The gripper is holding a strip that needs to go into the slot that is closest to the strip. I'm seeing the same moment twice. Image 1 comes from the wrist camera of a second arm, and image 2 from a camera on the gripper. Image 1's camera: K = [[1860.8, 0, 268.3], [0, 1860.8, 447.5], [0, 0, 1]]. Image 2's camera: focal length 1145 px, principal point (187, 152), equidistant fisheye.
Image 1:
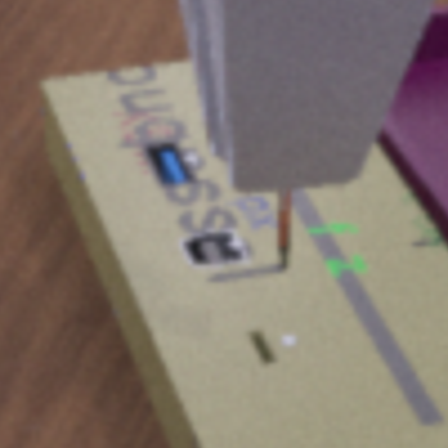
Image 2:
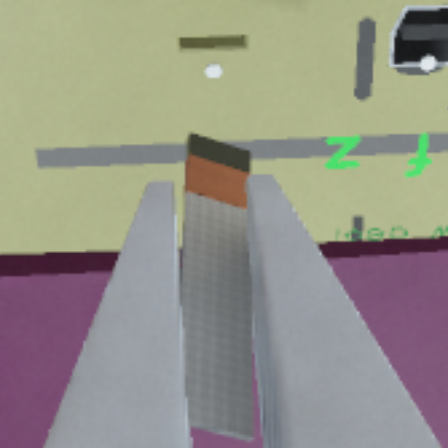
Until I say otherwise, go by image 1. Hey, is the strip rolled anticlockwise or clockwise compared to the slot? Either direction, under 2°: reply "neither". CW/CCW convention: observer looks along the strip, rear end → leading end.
Clockwise
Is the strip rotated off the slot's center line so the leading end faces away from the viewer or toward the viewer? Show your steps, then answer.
Leading end at (286, 255)
10 mm back along its center line: (283, 194)
If it were straight, that would be at (287, 192)
The difference has a component of 2.2 px toward the viewer
At about 3.93 px/mm, that's 2.2 / 3.93 = 0.6 mm
Its rear end leans asin(0.6 / 10) = 3° that way, so its leading end points away from the viewer
Final answer: Away
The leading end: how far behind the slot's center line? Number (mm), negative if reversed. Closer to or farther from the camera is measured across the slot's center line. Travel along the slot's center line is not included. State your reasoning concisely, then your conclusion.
Image 1: leading end at (286, 255), slot at (262, 346)
Image 2: leading end at (218, 145), slot at (212, 43)
Let g be the gap along the axis, d the offset away from image 1's camera, and s the offset to the right in image 1
s ≈ 3.1 mm
In image 1 it looks 12.6 mm out along the axis: 0.81 g + 0.59 d = 12.6
In image 2 it looks 0.2 mm across the axis (right is positive): 0.95 d - 0.31 s = 0.2
Solving: g = 14.7 mm, d = 1.2 mm
Final answer: 1.2
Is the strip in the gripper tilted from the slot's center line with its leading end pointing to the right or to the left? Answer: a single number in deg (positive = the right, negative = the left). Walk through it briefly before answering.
Leading end at (286, 255)
10 mm back along its center line: (283, 194)
If it were straight, that would be at (287, 192)
The difference has a component of 3.6 px to the left
At about 7.49 px/mm, that's 3.6 / 7.49 = 0.5 mm
Its rear end leans asin(0.5 / 10) = 3° that way, so its leading end points to the right
Final answer: 3
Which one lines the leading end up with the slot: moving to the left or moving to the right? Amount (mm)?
Left, 3.1 mm
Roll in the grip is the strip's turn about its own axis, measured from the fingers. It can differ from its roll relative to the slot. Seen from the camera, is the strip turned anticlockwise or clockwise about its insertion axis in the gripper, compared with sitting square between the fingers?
Clockwise
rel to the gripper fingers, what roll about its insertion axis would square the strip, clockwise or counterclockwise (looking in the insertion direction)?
counterclockwise
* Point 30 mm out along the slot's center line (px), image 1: (264, 161)
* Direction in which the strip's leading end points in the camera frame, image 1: [0.04, 0.74, 0.67]
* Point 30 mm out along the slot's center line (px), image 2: (220, 221)
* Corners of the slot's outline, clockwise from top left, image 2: (179, 39), (245, 36), (245, 47), (180, 50)
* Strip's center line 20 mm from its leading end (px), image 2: (216, 269)
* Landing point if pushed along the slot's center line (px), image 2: (215, 65)
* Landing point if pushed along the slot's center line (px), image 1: (284, 342)
